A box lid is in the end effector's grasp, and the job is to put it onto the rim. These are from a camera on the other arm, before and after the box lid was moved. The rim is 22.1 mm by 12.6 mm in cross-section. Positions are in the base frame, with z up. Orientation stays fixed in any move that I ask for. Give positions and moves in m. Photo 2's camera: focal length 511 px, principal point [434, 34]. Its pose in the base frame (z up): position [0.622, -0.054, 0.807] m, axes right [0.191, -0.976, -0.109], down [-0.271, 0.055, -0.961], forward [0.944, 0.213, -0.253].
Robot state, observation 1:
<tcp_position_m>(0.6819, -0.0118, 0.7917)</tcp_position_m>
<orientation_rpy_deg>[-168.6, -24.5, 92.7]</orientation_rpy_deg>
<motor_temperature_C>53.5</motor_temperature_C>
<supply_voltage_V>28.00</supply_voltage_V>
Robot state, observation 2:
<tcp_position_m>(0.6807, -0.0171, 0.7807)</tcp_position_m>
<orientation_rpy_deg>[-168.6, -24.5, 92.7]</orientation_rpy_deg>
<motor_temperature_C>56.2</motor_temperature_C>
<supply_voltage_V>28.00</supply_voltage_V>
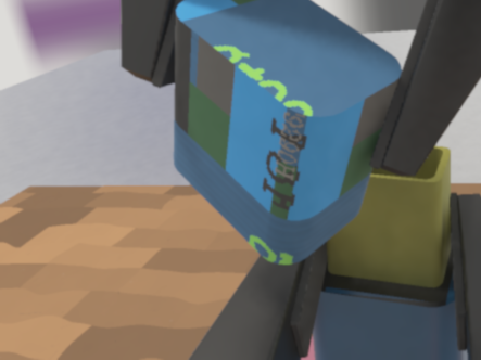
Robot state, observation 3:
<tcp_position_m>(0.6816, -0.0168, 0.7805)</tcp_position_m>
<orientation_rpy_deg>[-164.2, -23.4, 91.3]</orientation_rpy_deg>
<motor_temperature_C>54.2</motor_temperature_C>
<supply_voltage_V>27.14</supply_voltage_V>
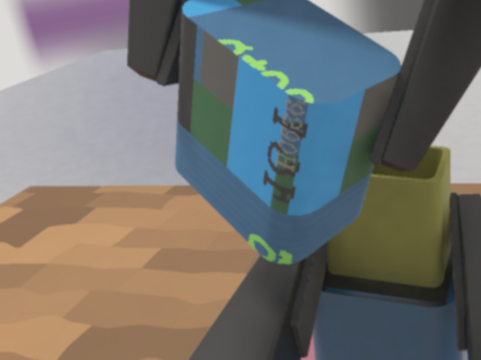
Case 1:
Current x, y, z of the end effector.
(0.6816, -0.0168, 0.7805)
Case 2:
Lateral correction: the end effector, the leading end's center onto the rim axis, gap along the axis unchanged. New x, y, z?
(0.7001, -0.0298, 0.7792)
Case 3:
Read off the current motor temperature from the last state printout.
54.2 C
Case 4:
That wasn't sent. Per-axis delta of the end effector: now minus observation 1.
(-0.0003, -0.0050, -0.0112)
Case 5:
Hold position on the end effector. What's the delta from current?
(0.0000, 0.0000, 0.0000)
